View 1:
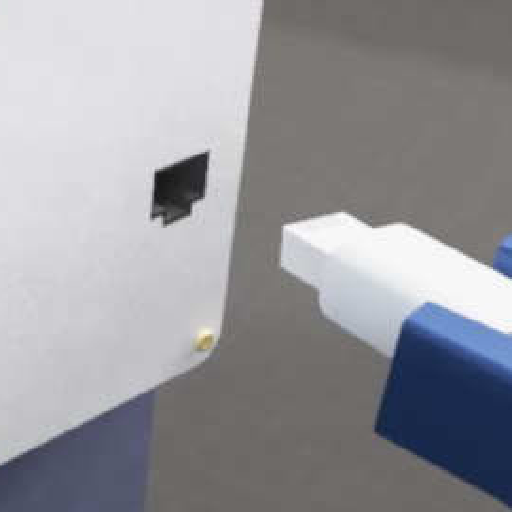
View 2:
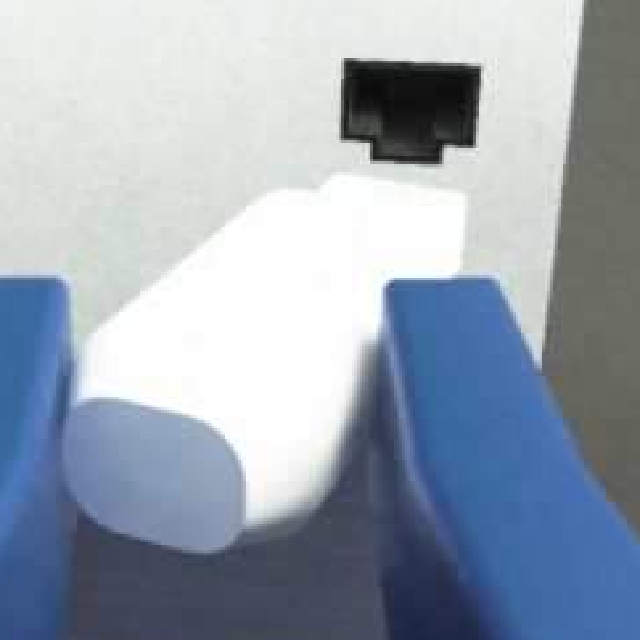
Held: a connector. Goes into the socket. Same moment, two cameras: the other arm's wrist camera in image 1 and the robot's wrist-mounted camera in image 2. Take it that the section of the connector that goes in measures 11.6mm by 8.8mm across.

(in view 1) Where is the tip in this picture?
(310, 239)
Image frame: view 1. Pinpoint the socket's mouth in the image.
(179, 185)
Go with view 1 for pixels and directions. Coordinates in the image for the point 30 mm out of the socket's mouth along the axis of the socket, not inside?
(314, 246)
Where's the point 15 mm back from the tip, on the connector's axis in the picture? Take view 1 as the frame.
(367, 271)
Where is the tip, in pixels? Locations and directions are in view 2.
(399, 218)
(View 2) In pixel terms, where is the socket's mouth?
(409, 103)
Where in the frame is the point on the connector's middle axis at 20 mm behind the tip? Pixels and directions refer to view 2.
(318, 303)
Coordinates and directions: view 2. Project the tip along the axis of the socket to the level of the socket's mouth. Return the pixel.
(410, 95)
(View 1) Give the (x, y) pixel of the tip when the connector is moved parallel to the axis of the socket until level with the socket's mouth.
(180, 180)
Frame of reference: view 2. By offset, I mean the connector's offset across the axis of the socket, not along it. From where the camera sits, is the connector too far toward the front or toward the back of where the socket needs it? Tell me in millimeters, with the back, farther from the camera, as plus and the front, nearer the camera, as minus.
-1 mm
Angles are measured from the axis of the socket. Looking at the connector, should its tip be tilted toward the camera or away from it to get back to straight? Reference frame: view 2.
toward
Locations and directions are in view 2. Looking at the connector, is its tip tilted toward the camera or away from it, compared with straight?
away
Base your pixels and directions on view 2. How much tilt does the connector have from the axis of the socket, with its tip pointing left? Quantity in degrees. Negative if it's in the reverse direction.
-17
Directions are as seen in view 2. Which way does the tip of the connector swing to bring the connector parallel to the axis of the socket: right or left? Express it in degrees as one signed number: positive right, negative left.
-17
